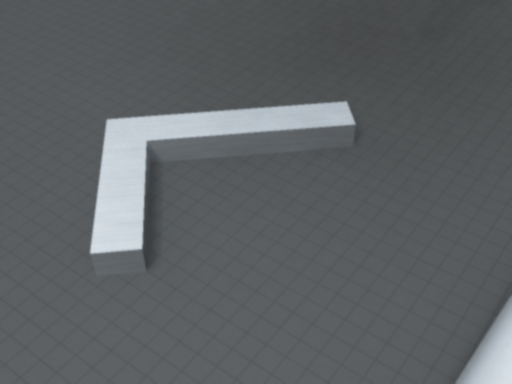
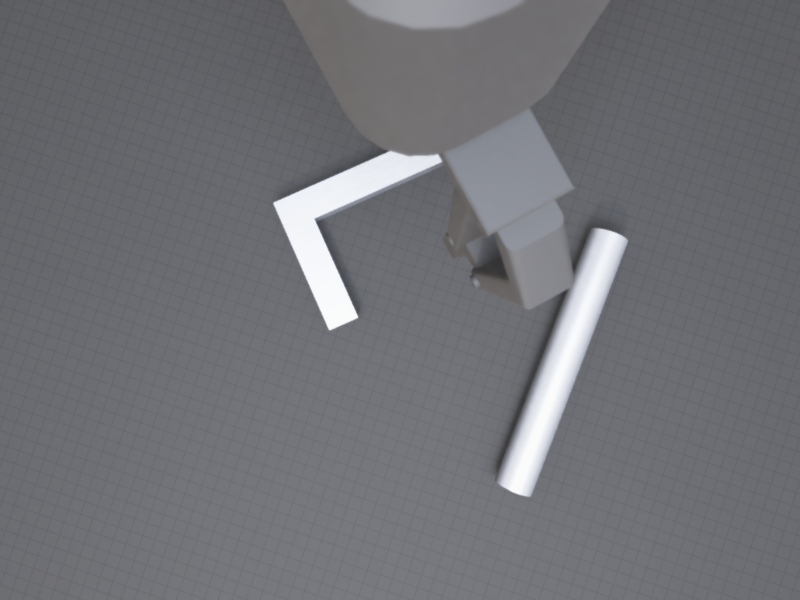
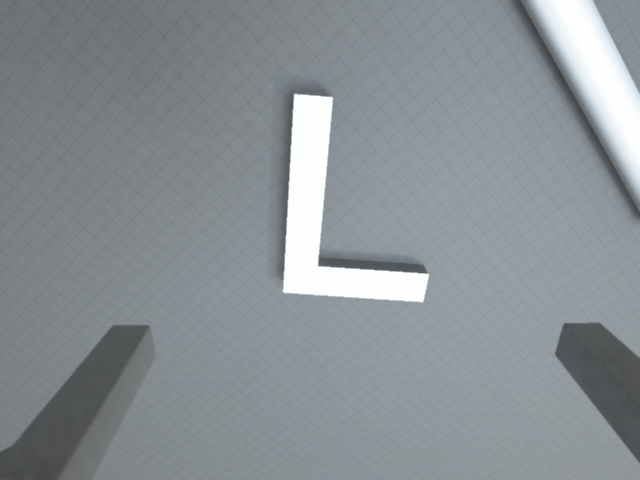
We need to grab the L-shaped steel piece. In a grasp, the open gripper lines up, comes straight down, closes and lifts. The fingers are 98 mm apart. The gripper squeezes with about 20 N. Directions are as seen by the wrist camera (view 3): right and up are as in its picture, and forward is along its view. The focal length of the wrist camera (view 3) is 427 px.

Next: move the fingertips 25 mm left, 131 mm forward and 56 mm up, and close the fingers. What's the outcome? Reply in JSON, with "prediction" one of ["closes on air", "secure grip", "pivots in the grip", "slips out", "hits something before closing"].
{"prediction": "secure grip"}
